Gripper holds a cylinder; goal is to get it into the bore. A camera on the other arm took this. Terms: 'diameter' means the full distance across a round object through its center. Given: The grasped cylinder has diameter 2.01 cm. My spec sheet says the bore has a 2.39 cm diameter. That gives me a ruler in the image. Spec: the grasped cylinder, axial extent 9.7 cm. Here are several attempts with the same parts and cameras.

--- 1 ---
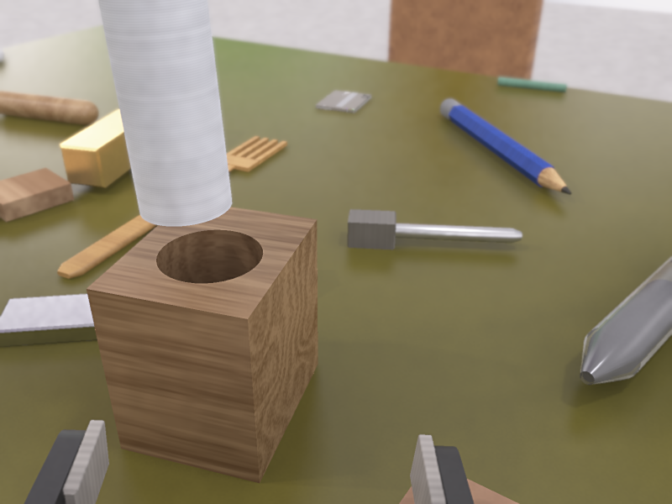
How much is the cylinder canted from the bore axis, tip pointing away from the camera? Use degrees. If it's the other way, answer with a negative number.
-2
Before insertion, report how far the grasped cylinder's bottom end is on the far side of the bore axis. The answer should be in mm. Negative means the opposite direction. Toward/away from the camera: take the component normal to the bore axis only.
3.1
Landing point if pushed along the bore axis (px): (191, 250)

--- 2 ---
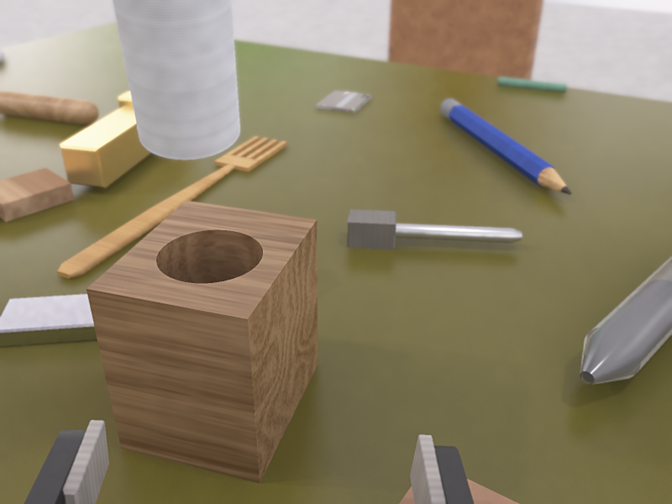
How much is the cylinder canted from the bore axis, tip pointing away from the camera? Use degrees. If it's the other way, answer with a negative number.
13
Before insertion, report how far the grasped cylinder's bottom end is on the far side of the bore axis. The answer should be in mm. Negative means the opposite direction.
-1.8
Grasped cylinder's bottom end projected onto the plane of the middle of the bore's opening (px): (203, 259)

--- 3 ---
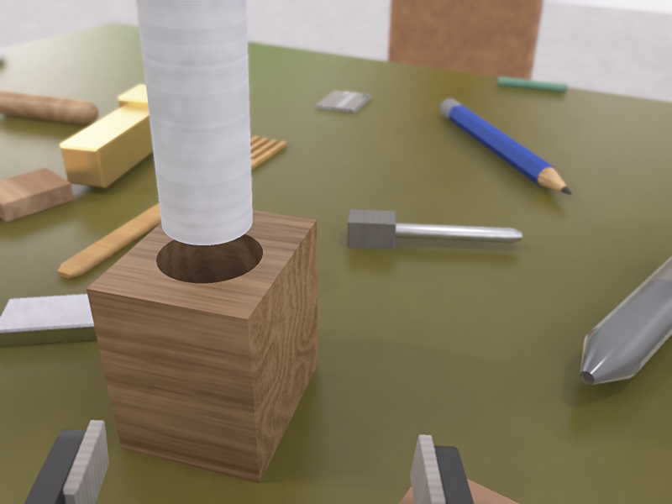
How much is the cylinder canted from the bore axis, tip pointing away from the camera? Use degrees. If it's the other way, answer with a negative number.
3
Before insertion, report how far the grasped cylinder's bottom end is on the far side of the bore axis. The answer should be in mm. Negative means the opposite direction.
2.7
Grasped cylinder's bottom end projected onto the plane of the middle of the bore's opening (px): (210, 248)
